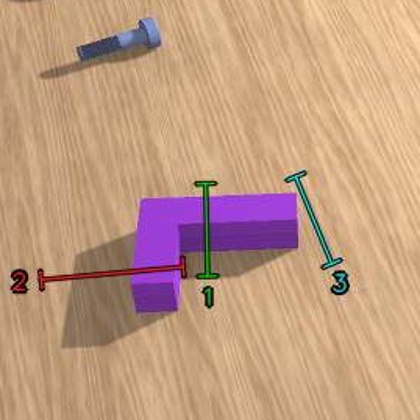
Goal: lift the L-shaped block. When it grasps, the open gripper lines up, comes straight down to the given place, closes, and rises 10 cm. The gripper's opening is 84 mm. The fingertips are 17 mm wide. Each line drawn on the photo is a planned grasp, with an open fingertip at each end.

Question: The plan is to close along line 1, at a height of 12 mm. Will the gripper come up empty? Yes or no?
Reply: No
